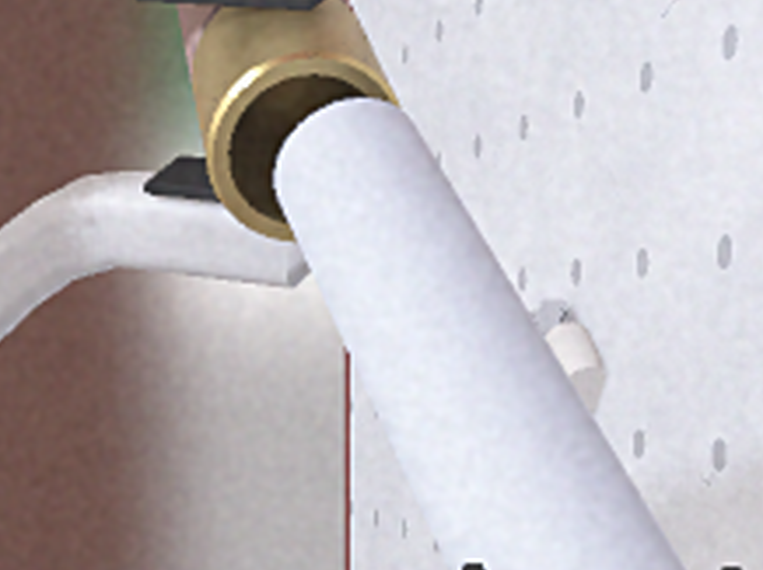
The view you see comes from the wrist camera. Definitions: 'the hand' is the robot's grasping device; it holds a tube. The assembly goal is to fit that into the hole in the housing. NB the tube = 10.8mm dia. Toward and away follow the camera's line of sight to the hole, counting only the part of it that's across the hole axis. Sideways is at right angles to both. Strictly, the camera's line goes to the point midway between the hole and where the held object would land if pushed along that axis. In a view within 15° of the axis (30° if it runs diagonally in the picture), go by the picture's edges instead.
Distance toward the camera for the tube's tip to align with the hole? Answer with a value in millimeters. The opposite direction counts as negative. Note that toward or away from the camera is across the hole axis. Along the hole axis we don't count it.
1.5
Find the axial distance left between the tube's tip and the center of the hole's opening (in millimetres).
1.9
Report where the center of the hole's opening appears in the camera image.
[307, 151]
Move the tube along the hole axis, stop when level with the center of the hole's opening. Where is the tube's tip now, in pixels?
[344, 157]
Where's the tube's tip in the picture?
[348, 167]
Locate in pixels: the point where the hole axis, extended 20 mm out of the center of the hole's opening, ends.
[345, 270]
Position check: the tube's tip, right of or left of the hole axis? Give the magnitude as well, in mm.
2.4 mm right
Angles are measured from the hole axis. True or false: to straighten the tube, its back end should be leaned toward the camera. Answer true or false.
true
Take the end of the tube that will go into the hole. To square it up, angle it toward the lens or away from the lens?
Away from the lens
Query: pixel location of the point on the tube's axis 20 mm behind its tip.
[435, 330]
